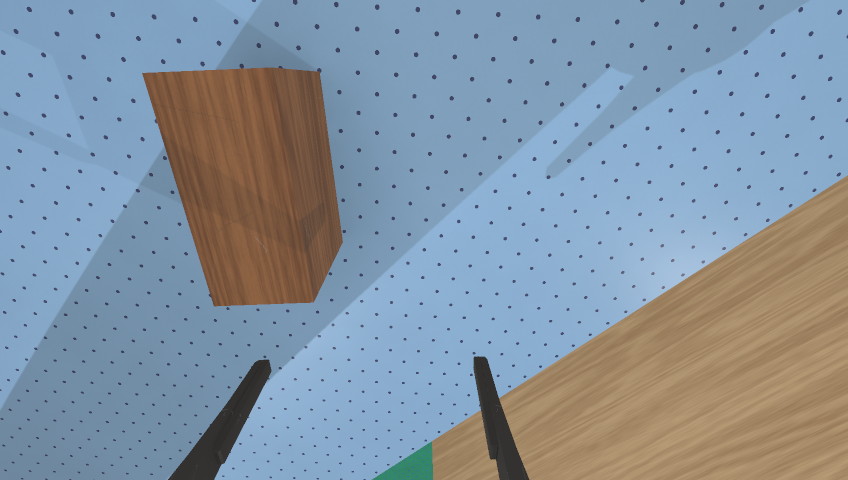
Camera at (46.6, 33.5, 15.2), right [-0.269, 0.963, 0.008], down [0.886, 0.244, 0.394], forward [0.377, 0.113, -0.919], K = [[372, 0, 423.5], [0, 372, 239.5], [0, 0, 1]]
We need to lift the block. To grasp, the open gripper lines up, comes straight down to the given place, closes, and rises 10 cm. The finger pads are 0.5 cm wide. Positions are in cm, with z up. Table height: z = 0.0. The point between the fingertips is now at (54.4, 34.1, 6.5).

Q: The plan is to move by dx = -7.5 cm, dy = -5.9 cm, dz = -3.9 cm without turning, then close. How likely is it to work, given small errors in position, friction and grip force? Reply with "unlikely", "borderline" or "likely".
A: unlikely

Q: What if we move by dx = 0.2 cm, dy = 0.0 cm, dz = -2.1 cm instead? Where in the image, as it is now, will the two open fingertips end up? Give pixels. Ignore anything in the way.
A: (292, 326) and (463, 323)

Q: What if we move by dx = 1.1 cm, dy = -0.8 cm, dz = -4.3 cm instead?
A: (285, 306) and (432, 304)

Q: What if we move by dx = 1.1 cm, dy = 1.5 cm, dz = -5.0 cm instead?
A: (345, 310) and (482, 308)

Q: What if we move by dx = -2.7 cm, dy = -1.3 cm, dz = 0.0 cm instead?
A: (233, 275) and (459, 272)

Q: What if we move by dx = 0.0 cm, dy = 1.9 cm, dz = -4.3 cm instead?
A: (355, 300) and (502, 298)

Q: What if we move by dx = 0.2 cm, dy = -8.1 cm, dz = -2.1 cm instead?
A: (43, 271) and (228, 268)

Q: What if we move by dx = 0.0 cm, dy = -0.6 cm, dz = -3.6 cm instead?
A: (289, 295) and (445, 292)

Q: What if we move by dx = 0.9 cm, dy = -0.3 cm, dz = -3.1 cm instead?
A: (291, 323) and (449, 321)
